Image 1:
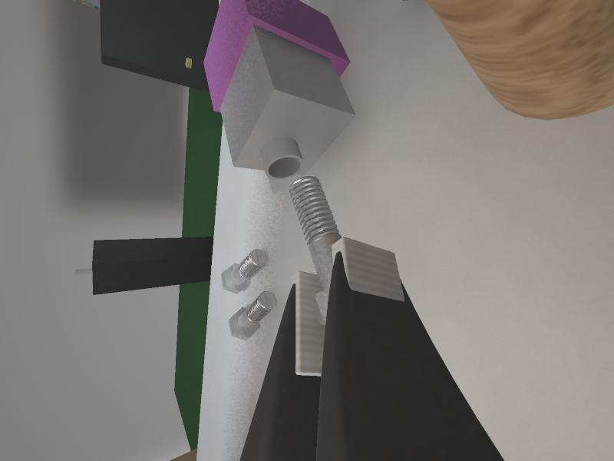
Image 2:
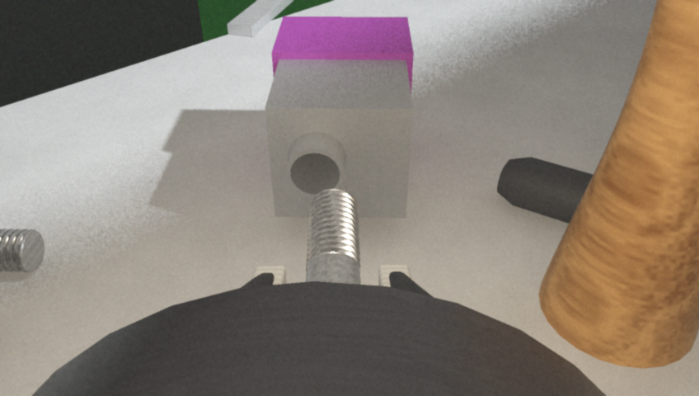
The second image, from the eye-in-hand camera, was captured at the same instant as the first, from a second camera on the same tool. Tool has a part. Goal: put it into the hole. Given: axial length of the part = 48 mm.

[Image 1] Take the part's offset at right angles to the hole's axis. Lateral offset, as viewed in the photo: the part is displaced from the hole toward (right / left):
Right
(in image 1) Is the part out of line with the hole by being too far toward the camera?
Yes
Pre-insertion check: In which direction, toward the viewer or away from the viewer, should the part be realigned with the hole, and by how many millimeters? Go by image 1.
Away from the viewer, 2.9 mm
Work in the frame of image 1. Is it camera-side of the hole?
Yes.
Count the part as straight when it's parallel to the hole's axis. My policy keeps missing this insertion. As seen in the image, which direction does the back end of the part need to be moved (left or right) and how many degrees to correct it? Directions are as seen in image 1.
Left, 2 degrees
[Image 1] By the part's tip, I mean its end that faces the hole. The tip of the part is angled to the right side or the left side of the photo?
It is angled to the left side.
